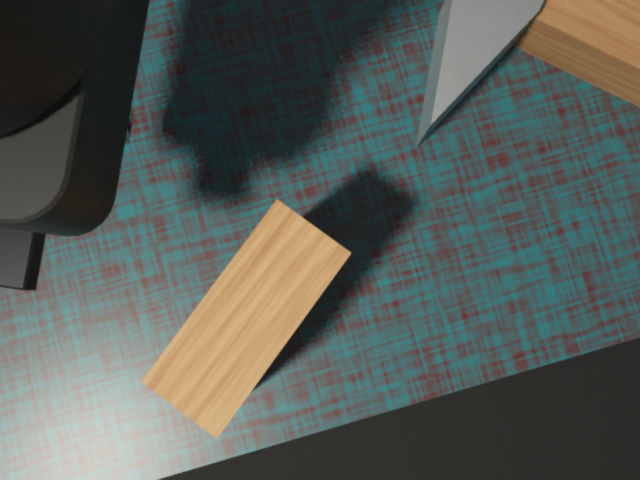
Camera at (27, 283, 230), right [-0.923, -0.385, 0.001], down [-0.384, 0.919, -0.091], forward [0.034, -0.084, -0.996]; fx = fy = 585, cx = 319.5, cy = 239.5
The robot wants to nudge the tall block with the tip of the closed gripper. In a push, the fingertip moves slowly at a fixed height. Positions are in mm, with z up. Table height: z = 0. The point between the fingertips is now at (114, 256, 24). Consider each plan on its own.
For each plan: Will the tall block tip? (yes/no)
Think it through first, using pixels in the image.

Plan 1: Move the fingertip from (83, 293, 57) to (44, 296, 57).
Center of mass: (260, 312)
Path: (130, 249) to (249, 311)
The push is 57 mm up, and the edge of the base is 13 mm past the center of mass.
Tipping takes table friction over about 0.2, and most tables have more.
Answer: yes

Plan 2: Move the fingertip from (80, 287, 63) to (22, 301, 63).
Center of mass: (260, 312)
Path: (143, 234) to (310, 357)
The push is 63 mm up, and the edge of the base is 13 mm past the center of mass.
Tipping takes table friction over about 0.2, and most tables have more.
Answer: yes

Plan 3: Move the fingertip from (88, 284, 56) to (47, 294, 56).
Center of mass: (260, 312)
Path: (127, 217) to (242, 302)
The push is 56 mm up, and the edge of the base is 13 mm past the center of mass.
Tipping takes table friction over about 0.2, and most tables have more.
Answer: yes
